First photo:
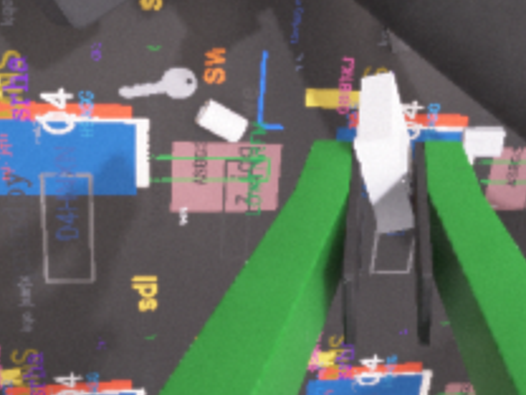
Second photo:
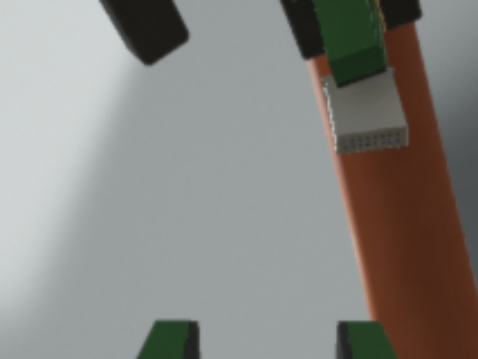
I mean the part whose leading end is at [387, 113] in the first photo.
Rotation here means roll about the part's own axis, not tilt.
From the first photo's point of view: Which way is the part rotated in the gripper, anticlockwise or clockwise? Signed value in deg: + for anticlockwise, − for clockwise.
13

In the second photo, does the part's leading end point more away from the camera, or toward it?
toward
